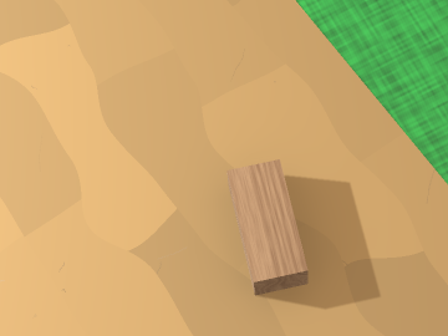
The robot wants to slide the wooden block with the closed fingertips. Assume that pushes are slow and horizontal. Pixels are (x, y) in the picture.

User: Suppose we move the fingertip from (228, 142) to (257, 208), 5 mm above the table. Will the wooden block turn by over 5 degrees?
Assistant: No
